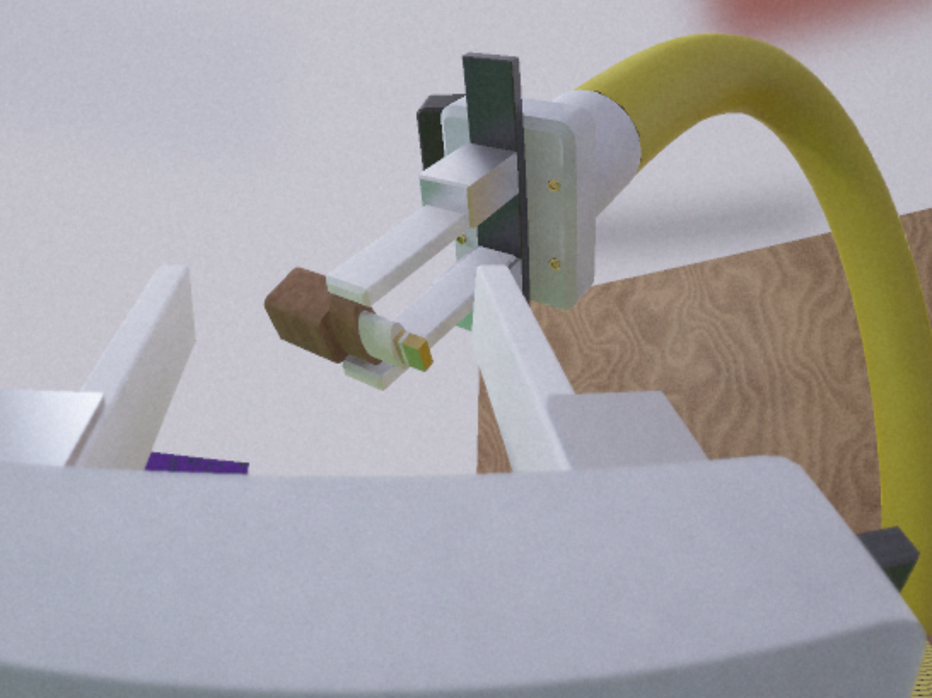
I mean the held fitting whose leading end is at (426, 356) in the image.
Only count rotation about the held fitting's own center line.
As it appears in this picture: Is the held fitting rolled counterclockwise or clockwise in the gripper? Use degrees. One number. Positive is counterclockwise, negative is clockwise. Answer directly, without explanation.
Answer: 13
